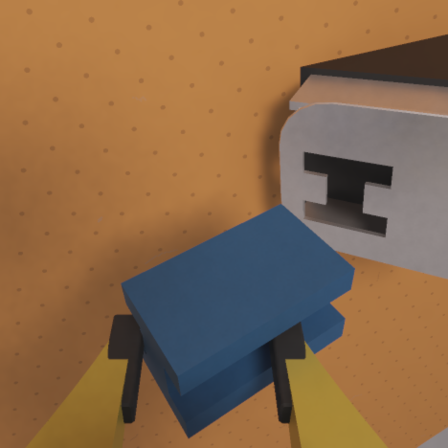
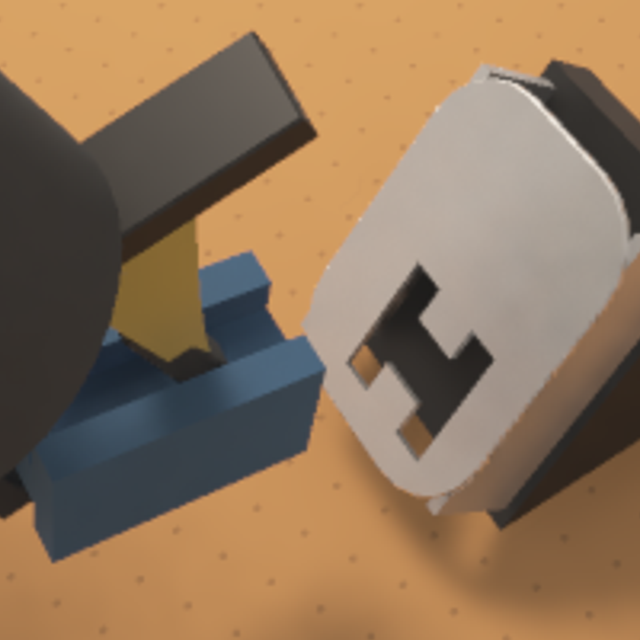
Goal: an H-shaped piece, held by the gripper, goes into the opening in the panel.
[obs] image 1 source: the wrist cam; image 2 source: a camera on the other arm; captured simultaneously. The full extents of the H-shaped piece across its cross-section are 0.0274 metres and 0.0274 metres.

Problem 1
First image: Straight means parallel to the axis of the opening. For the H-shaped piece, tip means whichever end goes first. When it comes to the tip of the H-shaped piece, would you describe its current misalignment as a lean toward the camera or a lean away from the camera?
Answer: Toward
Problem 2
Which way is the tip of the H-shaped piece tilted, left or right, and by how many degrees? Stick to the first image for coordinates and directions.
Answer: Right, 29 degrees
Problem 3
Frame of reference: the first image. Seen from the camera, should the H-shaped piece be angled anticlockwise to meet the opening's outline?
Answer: Yes
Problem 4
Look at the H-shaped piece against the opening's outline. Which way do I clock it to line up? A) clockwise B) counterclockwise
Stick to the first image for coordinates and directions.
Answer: B
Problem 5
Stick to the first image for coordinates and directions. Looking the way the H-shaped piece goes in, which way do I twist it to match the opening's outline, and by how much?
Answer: Counterclockwise, 6°
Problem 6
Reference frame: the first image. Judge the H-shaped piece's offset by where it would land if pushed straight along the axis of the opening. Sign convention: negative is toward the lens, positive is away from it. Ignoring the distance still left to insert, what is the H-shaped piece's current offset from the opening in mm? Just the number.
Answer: -1.2
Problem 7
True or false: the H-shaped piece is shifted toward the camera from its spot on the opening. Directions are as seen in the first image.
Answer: True
